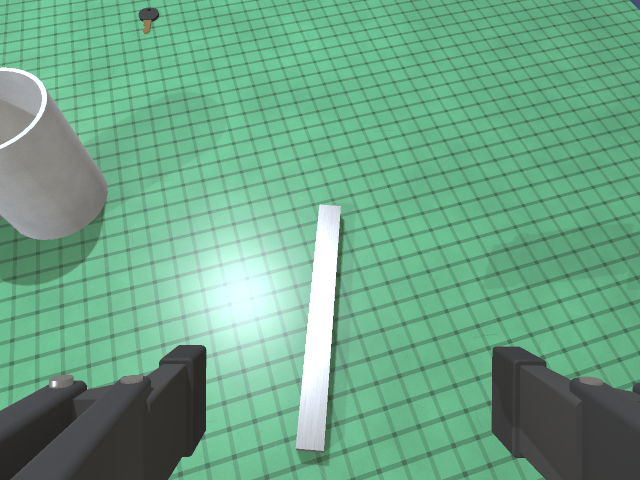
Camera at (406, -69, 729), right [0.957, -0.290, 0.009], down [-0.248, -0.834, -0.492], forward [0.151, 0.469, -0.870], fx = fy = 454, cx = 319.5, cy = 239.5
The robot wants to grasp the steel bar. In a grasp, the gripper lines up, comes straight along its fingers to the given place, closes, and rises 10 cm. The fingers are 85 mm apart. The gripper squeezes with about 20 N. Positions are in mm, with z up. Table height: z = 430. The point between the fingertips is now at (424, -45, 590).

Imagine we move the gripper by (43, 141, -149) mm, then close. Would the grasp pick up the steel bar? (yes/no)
yes

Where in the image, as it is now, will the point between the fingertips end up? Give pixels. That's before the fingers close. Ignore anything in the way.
(329, 225)
